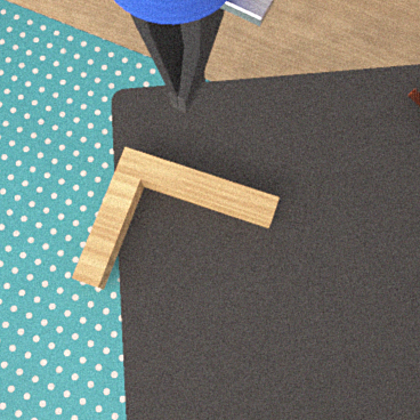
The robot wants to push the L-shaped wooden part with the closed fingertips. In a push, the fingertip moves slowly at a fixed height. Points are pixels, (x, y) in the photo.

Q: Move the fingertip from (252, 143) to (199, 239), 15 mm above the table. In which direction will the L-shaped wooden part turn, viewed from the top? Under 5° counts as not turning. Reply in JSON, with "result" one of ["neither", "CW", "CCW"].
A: {"result": "CW"}
